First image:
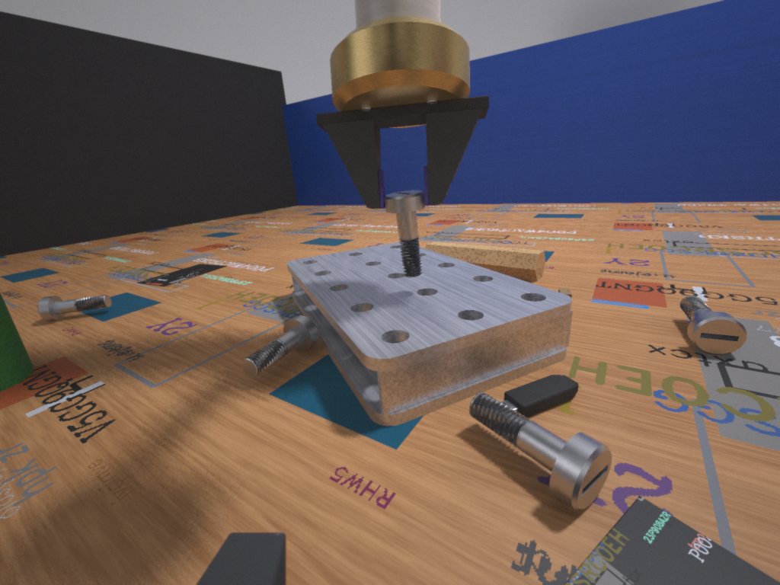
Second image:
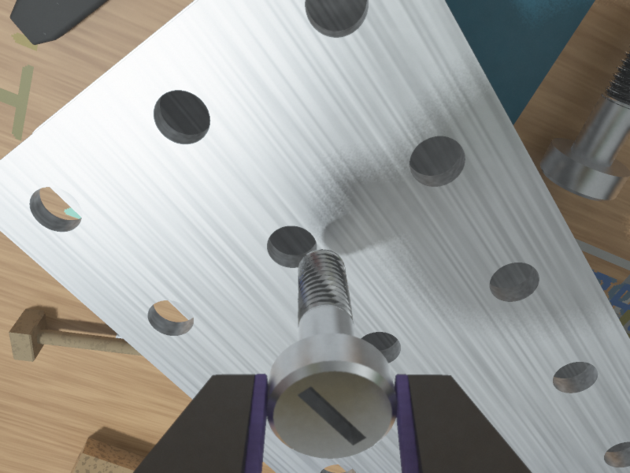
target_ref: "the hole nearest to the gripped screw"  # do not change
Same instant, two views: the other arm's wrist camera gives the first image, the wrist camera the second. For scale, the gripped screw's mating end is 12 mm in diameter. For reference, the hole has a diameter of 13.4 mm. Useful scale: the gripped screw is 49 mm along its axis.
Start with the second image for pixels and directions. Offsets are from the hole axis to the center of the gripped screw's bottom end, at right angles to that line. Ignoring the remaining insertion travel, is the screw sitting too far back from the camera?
No.
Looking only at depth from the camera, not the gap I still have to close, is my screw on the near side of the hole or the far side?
It's on the near side.
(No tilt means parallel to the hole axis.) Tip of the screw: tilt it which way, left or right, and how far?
3° to the right
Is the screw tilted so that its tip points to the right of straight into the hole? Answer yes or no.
no
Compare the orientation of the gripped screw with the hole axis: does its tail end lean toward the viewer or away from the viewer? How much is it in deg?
4° toward
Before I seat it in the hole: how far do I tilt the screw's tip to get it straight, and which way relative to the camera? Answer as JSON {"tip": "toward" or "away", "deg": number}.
{"tip": "toward", "deg": 4}
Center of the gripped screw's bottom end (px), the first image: [413, 274]
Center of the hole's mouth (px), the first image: [427, 291]
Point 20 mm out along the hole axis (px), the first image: [425, 260]
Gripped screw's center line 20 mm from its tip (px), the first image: [409, 243]
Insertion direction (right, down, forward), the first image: [0.07, 0.94, 0.34]
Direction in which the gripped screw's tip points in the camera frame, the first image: [0.13, 0.91, 0.39]
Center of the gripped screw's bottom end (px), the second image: [321, 269]
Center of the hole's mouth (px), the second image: [291, 247]
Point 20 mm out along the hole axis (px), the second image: [287, 293]
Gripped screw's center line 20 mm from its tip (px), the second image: [325, 316]
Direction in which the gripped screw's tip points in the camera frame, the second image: [-0.03, -0.47, 0.88]
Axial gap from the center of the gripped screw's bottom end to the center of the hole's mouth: 11.8 mm
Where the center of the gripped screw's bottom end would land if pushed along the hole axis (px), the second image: [322, 243]
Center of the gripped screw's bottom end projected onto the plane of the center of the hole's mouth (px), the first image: [414, 292]
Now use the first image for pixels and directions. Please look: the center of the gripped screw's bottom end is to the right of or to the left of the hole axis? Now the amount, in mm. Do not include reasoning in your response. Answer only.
8.1 mm left
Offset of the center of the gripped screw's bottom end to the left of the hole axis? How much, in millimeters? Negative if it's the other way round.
8.1
